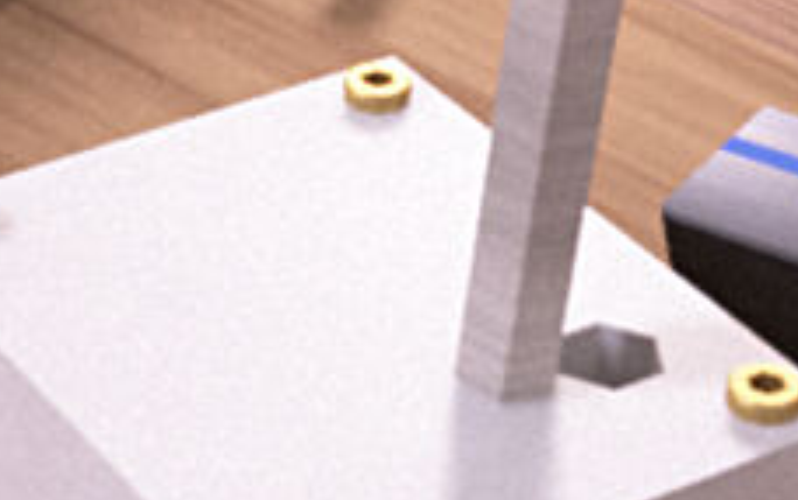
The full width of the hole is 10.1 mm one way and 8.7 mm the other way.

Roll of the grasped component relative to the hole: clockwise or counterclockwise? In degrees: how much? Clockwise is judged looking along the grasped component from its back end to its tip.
clockwise, 11 degrees
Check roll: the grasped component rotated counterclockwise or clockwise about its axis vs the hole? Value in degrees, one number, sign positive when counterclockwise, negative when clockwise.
-11
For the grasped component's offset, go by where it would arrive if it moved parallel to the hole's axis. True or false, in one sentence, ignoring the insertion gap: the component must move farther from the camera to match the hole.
True, it must move farther from the camera.
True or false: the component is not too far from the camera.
True
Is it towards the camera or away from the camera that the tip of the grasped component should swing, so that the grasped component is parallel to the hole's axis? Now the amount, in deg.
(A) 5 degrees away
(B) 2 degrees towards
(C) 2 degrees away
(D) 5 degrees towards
D
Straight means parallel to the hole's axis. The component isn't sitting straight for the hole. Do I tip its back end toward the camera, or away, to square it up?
Away
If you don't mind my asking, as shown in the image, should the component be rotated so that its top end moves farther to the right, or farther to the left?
Its top end should move 4° farther to the left.
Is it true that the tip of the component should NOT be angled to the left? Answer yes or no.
yes
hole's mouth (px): (607,354)
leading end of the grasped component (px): (505,366)
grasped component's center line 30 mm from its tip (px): (553,78)
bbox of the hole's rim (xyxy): [553, 323, 662, 387]
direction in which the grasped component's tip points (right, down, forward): [-0.06, 0.78, 0.62]
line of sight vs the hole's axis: 55 degrees
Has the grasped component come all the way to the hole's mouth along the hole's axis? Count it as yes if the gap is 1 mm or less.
yes
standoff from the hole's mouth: 1 mm
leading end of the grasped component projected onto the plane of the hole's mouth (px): (505,373)
